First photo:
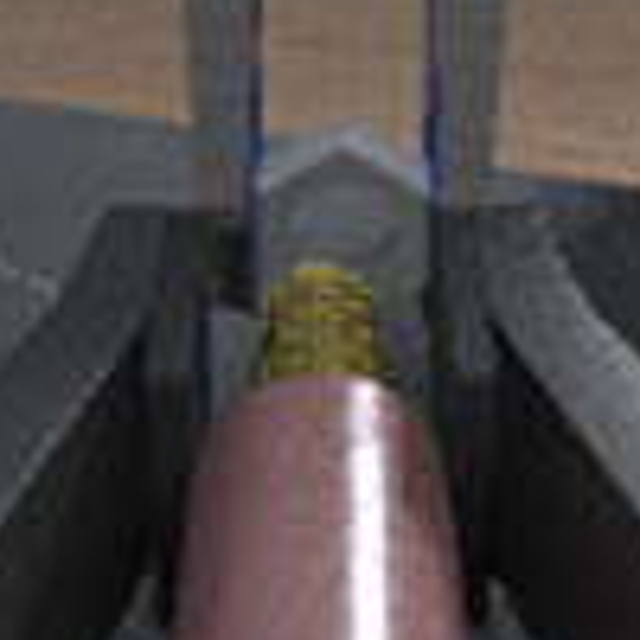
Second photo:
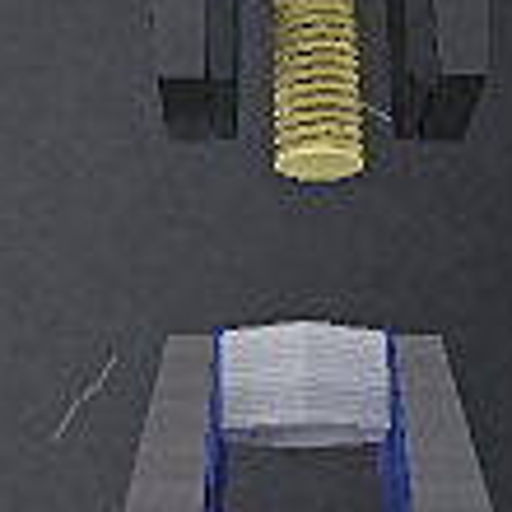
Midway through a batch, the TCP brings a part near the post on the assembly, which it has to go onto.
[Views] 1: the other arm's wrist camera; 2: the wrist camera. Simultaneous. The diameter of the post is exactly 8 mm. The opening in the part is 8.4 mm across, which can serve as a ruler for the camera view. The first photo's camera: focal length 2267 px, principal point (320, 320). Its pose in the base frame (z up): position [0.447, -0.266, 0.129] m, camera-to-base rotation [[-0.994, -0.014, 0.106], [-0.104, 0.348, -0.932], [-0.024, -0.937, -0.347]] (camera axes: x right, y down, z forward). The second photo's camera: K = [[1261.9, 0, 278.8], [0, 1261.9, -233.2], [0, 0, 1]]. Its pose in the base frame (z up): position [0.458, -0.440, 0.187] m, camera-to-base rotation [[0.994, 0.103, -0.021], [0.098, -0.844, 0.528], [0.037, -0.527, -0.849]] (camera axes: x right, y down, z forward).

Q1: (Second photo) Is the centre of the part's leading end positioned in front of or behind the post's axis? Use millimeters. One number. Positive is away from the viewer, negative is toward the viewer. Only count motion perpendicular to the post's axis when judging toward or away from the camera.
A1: 0
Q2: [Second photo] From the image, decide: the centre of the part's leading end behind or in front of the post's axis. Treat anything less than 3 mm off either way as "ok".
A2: ok
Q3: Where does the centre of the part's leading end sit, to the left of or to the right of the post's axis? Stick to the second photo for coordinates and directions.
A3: Left
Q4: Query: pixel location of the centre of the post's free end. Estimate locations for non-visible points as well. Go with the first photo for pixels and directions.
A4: (319, 316)
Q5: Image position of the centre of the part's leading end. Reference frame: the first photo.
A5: (342, 238)
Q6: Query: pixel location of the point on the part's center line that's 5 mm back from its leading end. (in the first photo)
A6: (342, 214)
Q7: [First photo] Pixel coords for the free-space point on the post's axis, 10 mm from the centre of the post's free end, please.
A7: (319, 260)
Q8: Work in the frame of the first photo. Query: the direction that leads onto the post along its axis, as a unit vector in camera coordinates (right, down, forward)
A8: [0.00, 0.40, -0.91]
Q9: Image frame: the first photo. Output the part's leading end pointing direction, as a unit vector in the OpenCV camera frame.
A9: [-0.01, 0.40, -0.91]
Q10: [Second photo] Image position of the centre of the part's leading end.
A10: (303, 340)
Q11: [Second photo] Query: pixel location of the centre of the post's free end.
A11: (319, 166)
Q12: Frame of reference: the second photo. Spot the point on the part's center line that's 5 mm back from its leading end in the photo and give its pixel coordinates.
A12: (304, 409)
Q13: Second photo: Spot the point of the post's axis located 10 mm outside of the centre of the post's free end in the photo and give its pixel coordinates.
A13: (322, 287)
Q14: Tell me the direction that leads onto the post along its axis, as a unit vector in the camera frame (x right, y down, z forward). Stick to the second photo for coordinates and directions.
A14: [-0.01, -0.82, 0.58]
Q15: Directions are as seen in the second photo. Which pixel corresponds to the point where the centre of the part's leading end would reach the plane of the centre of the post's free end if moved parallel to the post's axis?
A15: (300, 166)
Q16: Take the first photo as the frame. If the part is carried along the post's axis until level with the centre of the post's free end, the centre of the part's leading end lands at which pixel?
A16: (344, 315)
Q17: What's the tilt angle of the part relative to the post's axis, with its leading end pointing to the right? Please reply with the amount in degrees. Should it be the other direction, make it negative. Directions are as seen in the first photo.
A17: 0
